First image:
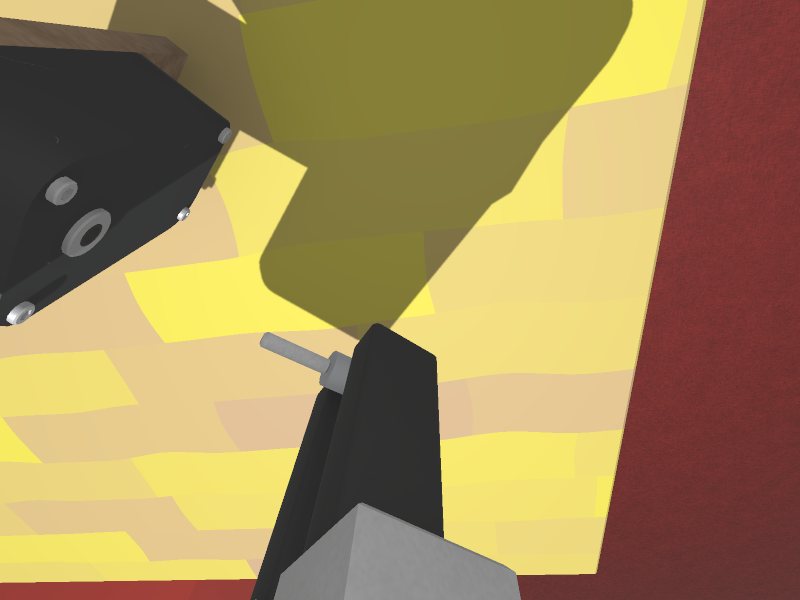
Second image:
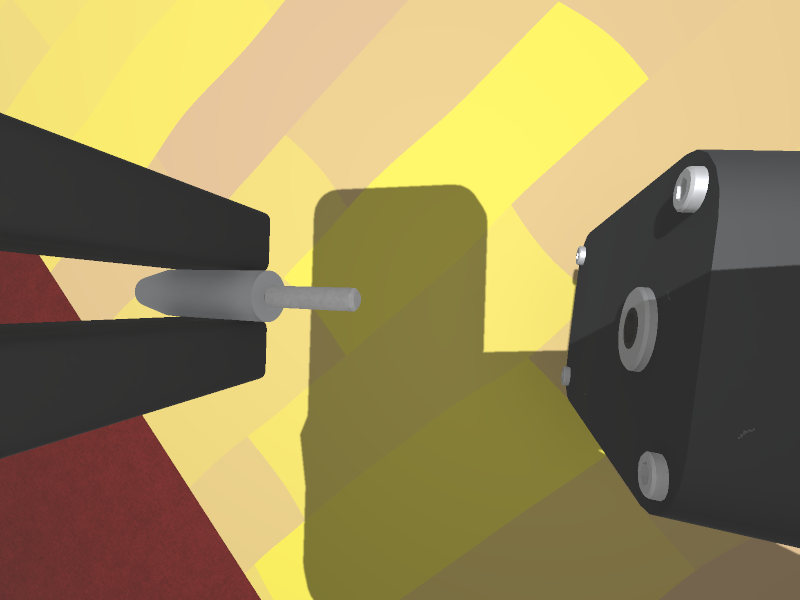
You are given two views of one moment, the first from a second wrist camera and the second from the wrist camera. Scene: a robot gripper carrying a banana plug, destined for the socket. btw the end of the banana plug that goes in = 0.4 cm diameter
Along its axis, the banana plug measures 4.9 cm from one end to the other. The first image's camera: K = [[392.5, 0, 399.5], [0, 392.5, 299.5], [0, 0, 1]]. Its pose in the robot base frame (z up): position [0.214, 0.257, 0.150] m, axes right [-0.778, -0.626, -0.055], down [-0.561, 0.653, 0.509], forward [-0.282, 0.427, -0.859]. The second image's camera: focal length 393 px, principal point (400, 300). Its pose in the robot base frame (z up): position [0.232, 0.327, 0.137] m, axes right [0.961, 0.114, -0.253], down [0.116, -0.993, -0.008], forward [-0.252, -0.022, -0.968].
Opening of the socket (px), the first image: (91, 235)
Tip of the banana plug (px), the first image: (262, 338)
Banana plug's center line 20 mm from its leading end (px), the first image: (335, 370)
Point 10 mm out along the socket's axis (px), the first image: (136, 262)
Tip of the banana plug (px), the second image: (357, 299)
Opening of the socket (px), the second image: (630, 328)
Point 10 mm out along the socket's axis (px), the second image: (556, 319)
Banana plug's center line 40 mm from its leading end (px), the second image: (180, 292)
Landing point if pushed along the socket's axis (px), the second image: (631, 333)
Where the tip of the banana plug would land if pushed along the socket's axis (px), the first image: (90, 233)

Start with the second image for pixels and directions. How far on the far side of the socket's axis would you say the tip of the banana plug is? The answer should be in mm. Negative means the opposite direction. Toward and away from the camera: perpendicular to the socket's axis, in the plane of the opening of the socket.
-0.6

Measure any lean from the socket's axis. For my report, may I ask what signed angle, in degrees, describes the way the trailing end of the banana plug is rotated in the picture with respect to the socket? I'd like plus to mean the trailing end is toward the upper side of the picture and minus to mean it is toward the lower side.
-4°

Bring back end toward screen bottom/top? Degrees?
Toward screen top, 4°

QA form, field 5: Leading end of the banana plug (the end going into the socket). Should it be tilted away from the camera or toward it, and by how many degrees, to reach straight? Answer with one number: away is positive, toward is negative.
6°
